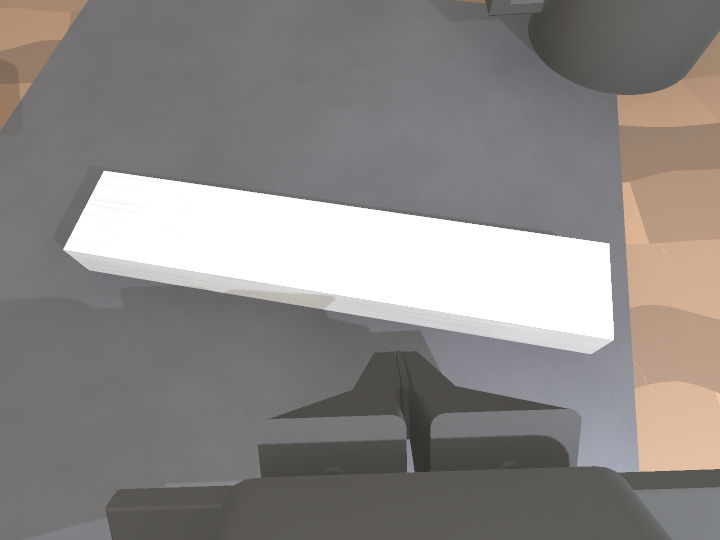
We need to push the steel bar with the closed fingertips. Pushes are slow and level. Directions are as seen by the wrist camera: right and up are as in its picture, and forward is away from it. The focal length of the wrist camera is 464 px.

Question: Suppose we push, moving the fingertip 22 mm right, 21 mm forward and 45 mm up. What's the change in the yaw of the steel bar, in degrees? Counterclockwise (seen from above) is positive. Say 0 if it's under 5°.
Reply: 18

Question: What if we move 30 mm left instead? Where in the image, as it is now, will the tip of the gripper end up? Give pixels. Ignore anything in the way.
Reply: [306, 374]

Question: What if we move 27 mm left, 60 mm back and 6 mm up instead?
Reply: [291, 411]

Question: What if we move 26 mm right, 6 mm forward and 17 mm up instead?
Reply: [466, 322]
